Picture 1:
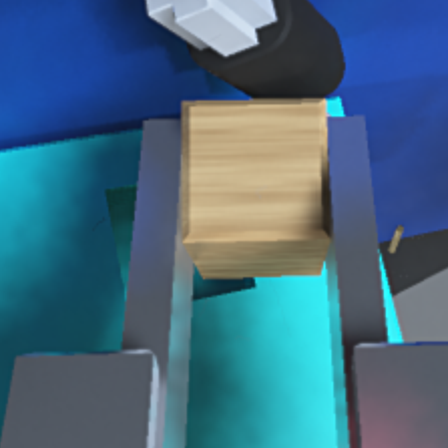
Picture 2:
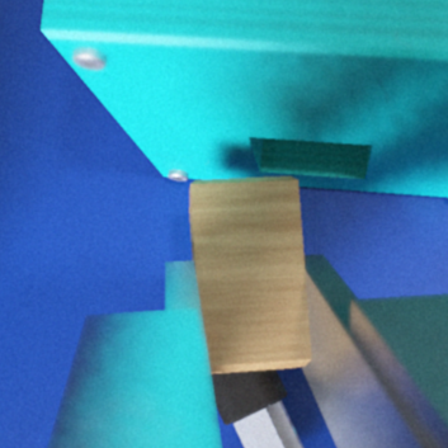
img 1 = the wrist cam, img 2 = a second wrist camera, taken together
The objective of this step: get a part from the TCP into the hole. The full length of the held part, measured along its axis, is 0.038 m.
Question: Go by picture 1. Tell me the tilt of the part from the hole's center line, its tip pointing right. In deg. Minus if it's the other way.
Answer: 9
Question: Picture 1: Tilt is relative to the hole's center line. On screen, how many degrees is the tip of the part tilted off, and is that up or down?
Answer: 3°, up
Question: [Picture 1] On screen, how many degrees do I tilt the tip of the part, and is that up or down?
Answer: 3°, down
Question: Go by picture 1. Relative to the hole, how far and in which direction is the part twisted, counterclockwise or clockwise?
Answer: It's twisted 12° clockwise.
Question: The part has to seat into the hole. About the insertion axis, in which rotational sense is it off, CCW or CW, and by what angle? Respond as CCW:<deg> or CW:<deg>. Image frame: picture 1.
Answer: CW:12
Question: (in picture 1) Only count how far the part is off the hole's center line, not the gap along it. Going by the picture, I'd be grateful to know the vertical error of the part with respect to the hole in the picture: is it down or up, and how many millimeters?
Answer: Up, 2.1 mm
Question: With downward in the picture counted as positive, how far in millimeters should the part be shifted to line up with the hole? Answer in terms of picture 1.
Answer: +2.1 mm
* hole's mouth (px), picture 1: (180, 238)
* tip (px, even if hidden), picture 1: (261, 221)
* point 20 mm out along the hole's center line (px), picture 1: (187, 211)
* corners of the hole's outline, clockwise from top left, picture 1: (104, 189), (229, 168), (256, 287), (129, 314)
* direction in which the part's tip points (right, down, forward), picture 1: [-0.03, 0.21, 0.98]
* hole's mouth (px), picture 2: (311, 159)
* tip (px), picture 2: (239, 191)
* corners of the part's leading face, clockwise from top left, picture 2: (195, 179), (290, 176), (278, 200), (194, 204)
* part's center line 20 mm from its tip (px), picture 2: (246, 285)
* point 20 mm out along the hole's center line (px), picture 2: (302, 253)
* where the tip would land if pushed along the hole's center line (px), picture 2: (243, 153)
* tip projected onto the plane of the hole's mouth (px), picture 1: (255, 231)
